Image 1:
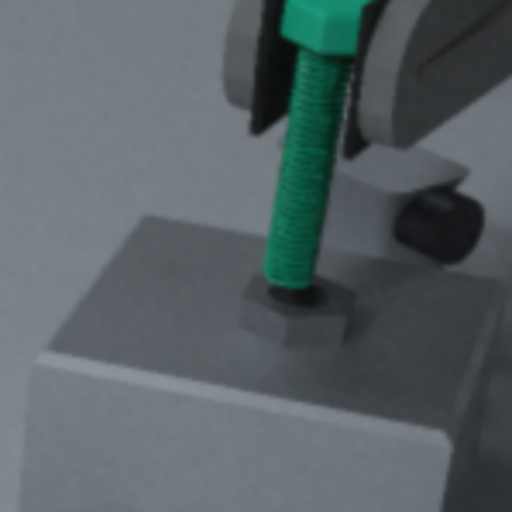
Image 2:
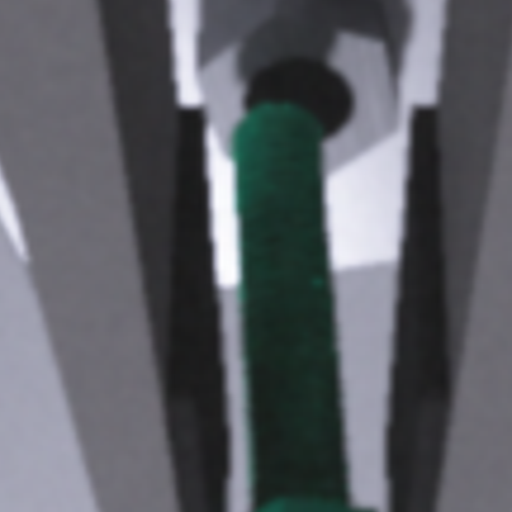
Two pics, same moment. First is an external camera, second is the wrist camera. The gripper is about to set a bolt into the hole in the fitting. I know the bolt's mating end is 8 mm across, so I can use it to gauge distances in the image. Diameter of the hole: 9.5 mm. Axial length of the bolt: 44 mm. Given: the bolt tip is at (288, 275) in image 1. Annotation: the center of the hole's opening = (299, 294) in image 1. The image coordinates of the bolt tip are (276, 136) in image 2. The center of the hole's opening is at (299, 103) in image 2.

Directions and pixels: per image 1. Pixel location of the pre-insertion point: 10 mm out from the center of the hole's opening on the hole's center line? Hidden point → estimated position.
(308, 231)
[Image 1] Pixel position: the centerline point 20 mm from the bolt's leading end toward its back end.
(309, 153)
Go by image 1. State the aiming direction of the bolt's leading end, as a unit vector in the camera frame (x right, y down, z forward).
[-0.09, 0.80, 0.59]
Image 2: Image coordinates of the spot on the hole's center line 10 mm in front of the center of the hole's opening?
(298, 192)
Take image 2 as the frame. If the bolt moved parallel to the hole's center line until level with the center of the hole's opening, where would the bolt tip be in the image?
(276, 111)
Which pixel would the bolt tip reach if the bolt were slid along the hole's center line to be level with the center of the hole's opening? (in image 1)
(285, 292)
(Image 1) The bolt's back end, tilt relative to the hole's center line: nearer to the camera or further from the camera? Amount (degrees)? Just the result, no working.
6° nearer
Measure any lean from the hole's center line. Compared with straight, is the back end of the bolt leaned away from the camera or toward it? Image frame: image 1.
Toward the camera
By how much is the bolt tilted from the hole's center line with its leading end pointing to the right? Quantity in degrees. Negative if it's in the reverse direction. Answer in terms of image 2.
-4
